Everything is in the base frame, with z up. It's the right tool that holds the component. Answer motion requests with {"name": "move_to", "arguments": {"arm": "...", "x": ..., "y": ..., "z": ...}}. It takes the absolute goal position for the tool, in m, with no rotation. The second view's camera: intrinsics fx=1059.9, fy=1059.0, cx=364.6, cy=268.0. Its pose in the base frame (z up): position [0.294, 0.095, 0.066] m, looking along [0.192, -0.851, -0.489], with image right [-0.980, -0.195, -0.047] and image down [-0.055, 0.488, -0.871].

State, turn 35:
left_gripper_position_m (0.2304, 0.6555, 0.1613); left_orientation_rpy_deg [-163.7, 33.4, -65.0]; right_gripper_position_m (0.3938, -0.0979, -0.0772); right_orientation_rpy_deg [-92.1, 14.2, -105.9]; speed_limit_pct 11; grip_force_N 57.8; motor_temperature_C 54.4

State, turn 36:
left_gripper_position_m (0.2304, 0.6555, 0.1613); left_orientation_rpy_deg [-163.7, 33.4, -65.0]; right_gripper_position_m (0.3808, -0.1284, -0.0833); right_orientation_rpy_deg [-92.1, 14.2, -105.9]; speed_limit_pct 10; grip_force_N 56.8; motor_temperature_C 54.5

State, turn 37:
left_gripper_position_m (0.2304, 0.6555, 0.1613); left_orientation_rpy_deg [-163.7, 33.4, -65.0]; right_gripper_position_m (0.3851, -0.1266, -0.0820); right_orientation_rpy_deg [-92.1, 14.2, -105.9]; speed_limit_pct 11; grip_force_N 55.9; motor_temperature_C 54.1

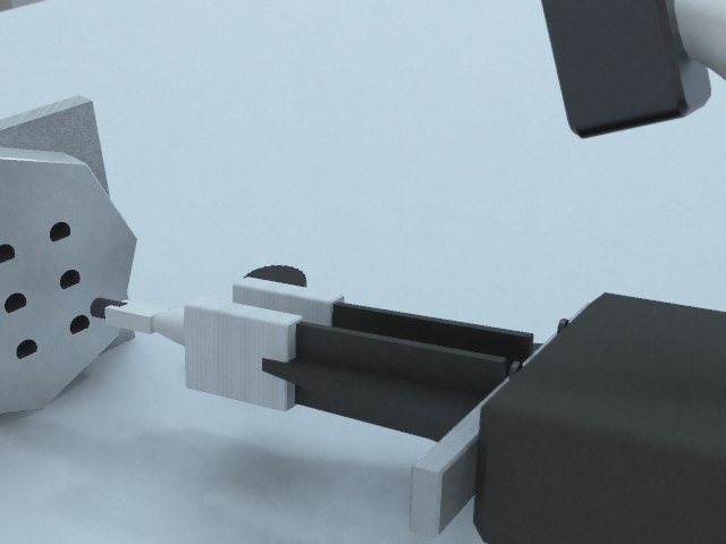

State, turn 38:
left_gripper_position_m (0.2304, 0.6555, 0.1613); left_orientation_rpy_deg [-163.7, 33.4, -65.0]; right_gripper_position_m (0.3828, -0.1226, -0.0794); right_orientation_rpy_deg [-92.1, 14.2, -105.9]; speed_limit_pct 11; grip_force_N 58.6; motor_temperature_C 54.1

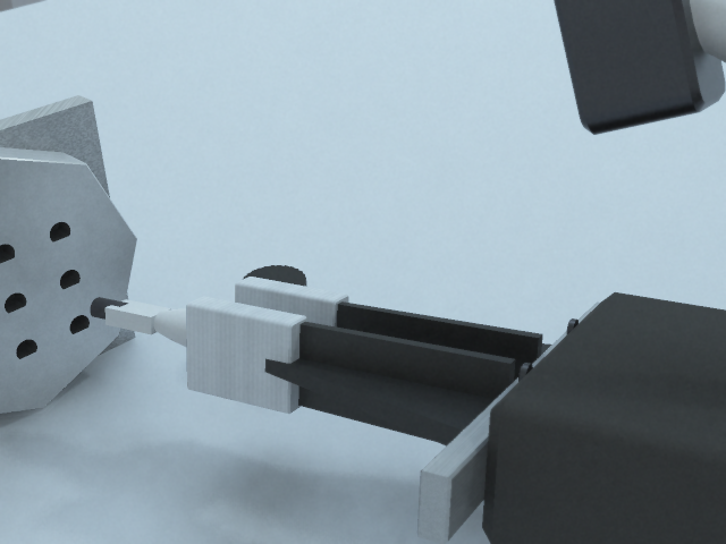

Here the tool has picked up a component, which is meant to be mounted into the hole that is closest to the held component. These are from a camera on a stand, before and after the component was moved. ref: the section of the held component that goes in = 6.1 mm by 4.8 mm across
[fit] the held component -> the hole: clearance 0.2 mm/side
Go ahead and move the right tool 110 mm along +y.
{"name": "move_to", "arguments": {"arm": "right", "x": 0.3828, "y": -0.0126, "z": -0.0794}}
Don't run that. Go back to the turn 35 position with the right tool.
{"name": "move_to", "arguments": {"arm": "right", "x": 0.3938, "y": -0.0979, "z": -0.0772}}
